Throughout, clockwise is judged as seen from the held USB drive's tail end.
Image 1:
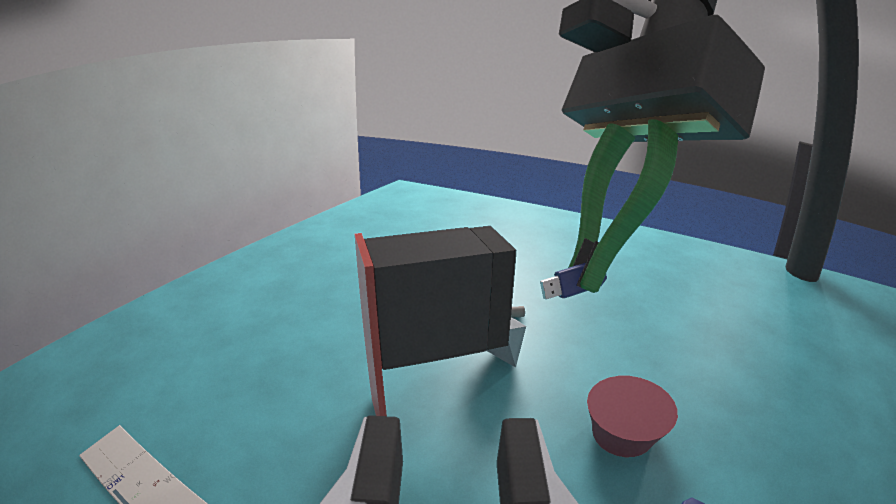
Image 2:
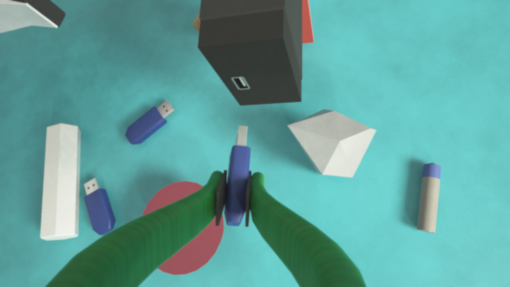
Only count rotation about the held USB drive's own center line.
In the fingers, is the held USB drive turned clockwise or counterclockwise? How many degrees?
clockwise, 9 degrees
